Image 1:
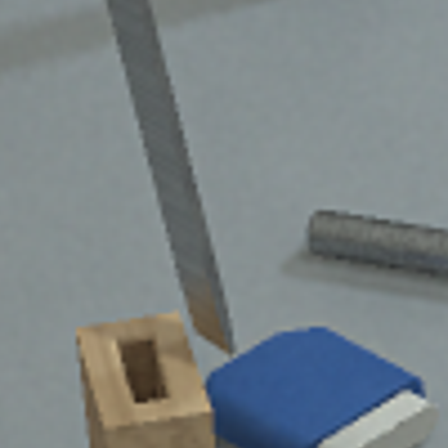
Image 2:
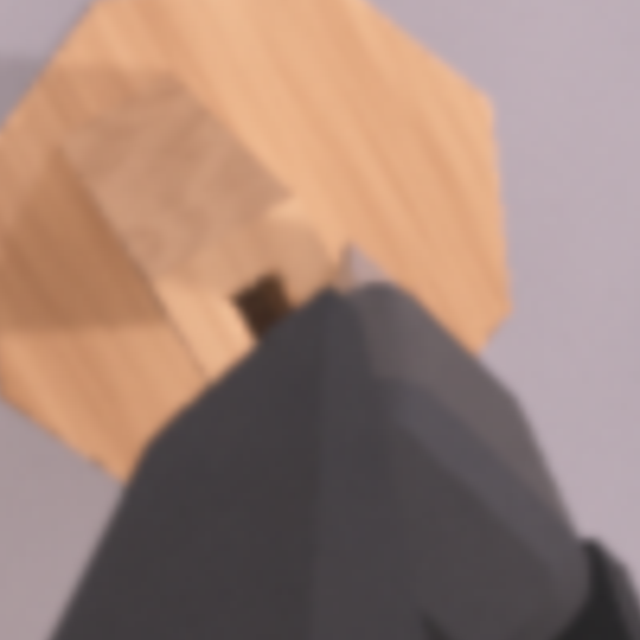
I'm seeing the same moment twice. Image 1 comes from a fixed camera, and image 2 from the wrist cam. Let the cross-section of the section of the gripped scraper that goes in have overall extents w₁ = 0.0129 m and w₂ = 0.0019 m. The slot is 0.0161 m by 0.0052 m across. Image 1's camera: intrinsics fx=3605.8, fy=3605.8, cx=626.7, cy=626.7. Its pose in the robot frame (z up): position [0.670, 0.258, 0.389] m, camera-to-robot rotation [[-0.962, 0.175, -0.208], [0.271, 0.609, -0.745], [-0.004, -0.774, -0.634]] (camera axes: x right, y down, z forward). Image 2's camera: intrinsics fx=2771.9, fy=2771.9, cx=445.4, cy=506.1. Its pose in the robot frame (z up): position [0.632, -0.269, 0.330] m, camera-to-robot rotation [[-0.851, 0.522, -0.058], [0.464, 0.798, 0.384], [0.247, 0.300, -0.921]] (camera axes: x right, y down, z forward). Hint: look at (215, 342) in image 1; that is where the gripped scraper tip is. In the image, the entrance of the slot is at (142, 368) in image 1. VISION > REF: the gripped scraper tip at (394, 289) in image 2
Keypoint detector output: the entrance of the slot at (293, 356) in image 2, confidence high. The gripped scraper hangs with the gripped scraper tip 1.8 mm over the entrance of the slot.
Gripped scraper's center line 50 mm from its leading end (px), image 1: (134, 27)
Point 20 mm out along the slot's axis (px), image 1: (130, 256)
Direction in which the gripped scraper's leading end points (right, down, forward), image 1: [0.18, 0.86, 0.47]
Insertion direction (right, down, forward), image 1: [0.00, 0.77, 0.63]
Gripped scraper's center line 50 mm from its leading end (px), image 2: (404, 352)
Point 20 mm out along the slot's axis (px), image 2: (337, 413)
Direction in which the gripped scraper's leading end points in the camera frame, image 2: [-0.03, -0.17, 0.98]
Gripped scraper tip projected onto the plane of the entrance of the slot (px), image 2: (390, 285)
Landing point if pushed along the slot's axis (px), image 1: (216, 352)
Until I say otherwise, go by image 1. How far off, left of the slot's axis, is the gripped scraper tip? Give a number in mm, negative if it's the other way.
-11.2
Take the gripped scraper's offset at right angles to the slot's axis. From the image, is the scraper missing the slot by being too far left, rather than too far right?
No
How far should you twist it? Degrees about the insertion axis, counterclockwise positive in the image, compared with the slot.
-16
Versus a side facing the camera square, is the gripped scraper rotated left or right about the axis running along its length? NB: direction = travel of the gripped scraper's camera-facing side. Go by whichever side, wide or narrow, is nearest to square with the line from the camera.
Right
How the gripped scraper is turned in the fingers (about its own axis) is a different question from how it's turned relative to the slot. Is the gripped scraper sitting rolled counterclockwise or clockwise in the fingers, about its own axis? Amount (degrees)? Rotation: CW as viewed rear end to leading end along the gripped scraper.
0°
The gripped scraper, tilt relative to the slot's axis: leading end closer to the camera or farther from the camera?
Closer
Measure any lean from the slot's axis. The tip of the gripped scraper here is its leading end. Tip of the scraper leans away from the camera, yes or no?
No
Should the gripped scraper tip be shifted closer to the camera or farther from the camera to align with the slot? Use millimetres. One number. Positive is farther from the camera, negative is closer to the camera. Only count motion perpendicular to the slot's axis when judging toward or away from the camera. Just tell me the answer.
-2.5
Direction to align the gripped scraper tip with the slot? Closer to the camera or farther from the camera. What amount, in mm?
Closer, 2.5 mm
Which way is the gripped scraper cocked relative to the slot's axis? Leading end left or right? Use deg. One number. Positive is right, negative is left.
+8
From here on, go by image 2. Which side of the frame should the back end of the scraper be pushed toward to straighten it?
Right
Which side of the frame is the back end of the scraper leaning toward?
Left
